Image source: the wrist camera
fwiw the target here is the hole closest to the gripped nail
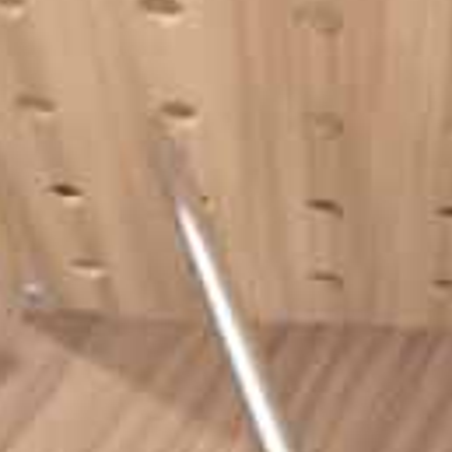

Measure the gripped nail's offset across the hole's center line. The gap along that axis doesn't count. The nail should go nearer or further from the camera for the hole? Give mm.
Further, 4 mm.
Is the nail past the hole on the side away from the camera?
No
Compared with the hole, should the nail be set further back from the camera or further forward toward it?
Further back
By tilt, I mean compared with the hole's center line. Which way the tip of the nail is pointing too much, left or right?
It points too much to the left.
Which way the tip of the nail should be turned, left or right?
It should be turned to the right.
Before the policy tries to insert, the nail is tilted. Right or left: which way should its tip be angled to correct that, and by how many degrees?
Right, 23 degrees
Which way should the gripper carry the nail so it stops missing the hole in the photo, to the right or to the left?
It should carry it to the right.
